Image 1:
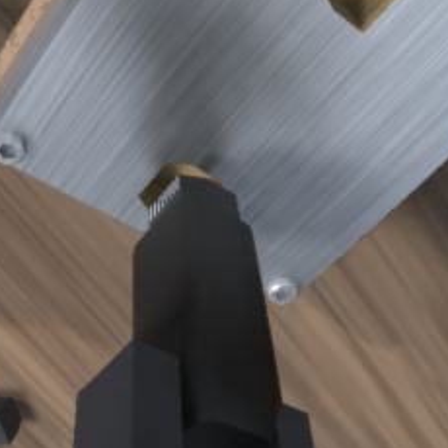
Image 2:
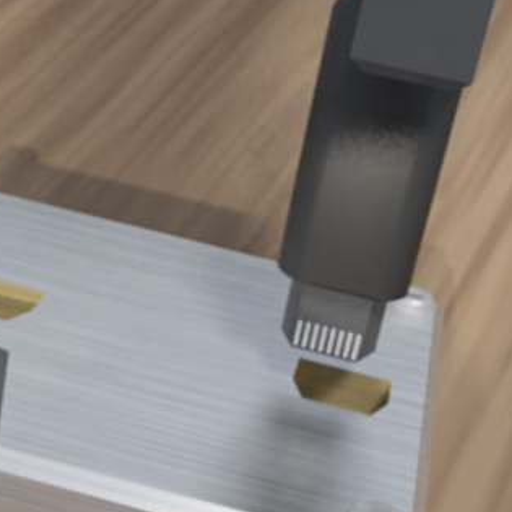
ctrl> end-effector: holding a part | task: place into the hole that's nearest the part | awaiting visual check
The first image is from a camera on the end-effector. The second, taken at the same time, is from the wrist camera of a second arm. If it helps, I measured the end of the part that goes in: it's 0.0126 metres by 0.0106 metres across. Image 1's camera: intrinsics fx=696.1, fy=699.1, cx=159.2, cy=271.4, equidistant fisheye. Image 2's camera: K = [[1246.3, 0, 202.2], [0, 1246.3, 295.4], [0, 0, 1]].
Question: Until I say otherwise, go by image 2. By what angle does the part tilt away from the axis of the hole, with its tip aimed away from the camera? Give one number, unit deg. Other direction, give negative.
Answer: -1
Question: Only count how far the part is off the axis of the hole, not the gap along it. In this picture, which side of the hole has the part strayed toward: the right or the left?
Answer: It has strayed toward the left.
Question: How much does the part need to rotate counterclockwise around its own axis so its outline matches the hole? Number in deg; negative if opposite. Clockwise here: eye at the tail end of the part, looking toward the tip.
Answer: 0
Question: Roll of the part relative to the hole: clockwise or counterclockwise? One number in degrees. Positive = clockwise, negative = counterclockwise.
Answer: 0
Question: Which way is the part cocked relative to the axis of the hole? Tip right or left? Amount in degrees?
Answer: 0°
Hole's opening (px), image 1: x=177, y=193
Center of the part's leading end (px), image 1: x=189, y=204
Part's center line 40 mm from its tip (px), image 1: x=205, y=395
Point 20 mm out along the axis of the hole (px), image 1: x=181, y=269
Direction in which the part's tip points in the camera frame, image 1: [-0.03, -0.69, 0.72]
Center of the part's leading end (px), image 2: x=328, y=338
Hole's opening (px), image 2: x=341, y=387
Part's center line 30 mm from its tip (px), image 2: x=380, y=121
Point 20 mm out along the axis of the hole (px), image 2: x=375, y=252
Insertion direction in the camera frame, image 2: [-0.17, 0.89, 0.43]
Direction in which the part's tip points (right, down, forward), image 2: [-0.17, 0.89, 0.42]
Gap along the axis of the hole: 6.7 mm
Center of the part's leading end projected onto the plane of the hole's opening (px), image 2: x=317, y=381
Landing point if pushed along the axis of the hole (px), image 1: x=187, y=181
